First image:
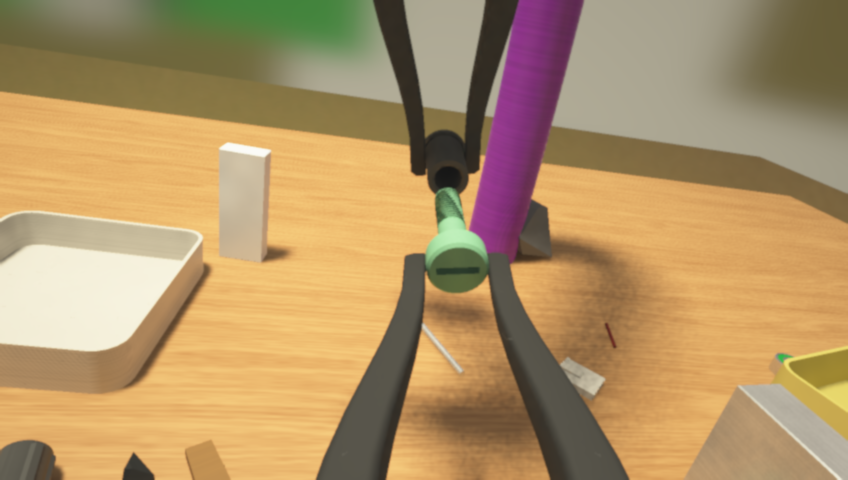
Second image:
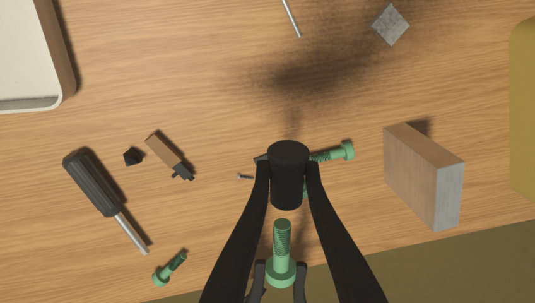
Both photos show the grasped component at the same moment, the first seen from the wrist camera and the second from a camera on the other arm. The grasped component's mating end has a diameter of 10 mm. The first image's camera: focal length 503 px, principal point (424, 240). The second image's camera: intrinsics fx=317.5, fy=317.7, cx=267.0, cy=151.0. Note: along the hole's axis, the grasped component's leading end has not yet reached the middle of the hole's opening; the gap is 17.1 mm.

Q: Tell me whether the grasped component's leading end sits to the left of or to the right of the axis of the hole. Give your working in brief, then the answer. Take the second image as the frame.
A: Tip at (282, 223), hole at (286, 199)
Gap along the axis ≈ 17.1 mm
Pushed straight in, it lands at (283, 199)
Its miss has a component of 3.0 px to the left
Scale that way ≈ 1.94 px/mm
Offset = 3.0 / 1.94 = 1.5 mm
Answer: left
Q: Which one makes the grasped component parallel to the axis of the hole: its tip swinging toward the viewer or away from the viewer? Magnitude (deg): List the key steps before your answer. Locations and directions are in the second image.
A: Tip at (282, 223)
30 mm back along its center line: (281, 259)
If it were straight, that would be at (281, 259)
The difference has a component of 0.0 px away from the viewer
At about 1.39 px/mm, that's 0.0 / 1.39 = 0.0 mm
Its rear end leans asin(0.0 / 30) = 0° that way
Answer: 0 deg
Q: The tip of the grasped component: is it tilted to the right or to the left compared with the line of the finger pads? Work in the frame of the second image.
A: left
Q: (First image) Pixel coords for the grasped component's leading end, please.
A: (447, 199)
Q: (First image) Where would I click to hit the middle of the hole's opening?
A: (448, 179)
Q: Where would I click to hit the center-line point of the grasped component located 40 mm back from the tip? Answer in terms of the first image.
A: (456, 261)
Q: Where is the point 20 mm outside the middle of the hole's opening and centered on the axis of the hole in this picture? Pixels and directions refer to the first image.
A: (452, 203)
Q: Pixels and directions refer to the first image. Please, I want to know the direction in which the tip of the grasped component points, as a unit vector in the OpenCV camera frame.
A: [-0.03, -0.54, 0.84]
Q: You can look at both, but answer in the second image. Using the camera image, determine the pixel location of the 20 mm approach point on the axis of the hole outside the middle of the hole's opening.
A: (285, 227)
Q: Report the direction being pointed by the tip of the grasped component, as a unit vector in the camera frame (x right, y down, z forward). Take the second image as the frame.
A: [0.00, -0.84, -0.54]
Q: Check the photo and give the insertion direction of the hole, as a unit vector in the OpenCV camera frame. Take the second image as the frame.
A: [0.00, -0.84, -0.54]
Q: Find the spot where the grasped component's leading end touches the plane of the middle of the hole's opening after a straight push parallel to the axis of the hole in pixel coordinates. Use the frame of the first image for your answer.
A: (444, 178)
